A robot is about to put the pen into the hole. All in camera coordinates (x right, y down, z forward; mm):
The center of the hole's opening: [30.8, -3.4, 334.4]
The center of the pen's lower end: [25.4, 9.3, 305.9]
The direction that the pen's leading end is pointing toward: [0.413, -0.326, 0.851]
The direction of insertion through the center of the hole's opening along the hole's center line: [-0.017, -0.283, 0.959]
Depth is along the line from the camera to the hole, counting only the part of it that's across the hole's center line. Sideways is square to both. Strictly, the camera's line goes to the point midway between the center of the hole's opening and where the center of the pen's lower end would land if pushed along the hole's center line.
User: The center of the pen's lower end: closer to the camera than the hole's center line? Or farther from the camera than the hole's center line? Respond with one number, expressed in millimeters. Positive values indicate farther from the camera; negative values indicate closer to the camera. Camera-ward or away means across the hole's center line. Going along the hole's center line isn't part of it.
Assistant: 1.9
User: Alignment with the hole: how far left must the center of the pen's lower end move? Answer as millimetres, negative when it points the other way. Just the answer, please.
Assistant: -6.9
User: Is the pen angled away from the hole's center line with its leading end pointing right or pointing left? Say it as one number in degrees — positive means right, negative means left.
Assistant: 25
